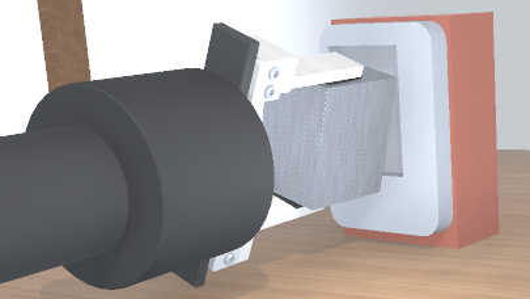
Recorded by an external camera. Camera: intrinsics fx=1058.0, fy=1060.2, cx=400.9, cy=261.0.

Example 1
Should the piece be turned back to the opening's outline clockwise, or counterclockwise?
counterclockwise

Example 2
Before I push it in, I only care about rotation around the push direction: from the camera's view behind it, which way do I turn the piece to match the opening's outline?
Counterclockwise

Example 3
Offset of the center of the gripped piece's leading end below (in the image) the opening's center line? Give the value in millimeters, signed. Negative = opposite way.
6

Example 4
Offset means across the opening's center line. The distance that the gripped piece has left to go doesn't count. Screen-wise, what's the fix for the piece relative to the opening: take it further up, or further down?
Take it further up on the screen.

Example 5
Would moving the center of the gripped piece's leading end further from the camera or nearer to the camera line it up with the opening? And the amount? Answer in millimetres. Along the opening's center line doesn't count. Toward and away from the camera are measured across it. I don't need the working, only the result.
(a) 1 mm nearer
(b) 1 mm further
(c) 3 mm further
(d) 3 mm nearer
d

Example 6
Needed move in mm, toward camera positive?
3 mm

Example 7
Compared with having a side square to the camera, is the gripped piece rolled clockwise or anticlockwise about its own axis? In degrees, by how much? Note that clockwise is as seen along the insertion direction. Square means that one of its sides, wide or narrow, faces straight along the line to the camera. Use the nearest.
Clockwise, 25 degrees

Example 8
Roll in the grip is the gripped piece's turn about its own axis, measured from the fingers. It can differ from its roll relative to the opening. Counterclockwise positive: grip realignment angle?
-8°

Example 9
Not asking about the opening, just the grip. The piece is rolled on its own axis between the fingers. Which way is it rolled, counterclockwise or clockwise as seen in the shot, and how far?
Counterclockwise, 8°

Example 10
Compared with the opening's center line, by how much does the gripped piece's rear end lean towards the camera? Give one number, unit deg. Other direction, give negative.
-2

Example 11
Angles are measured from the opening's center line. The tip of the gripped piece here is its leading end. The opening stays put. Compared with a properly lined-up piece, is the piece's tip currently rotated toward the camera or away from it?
The tip is rotated 2° toward the camera.
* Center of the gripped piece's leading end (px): (359, 124)
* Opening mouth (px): (365, 110)
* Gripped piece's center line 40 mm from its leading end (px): (303, 135)
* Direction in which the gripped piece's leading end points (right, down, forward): [0.63, -0.23, 0.74]
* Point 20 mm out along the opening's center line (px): (339, 115)
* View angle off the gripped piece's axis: 42 degrees
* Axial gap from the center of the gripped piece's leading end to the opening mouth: 2 mm
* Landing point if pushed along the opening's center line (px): (362, 123)
